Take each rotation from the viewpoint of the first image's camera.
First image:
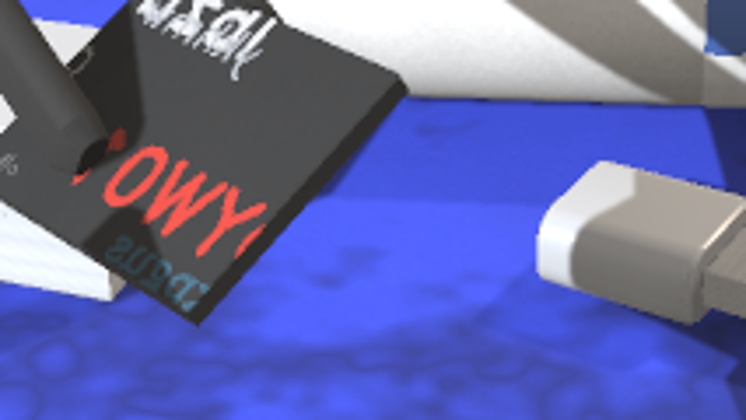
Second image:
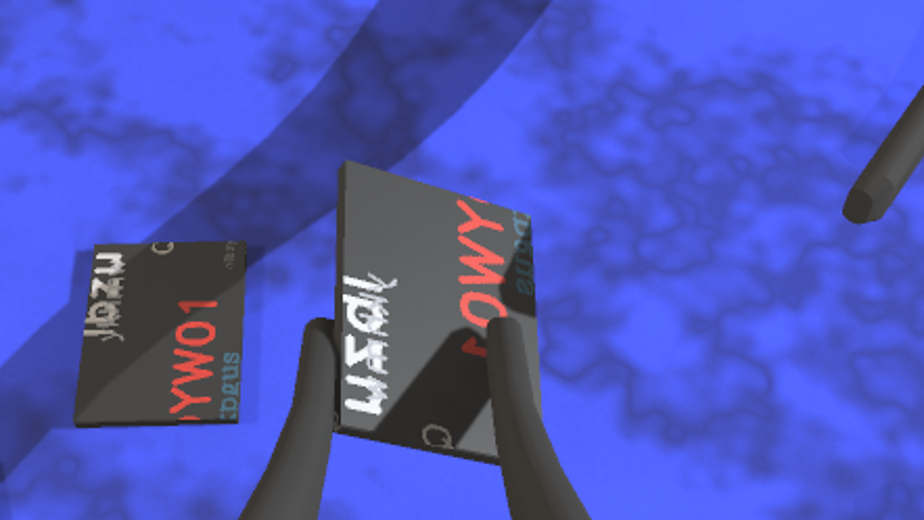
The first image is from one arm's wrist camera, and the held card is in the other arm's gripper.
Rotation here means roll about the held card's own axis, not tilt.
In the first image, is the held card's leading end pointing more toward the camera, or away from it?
Toward
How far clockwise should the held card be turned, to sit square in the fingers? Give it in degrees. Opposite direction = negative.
28.3
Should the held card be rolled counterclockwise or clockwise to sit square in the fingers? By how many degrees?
28.3° clockwise
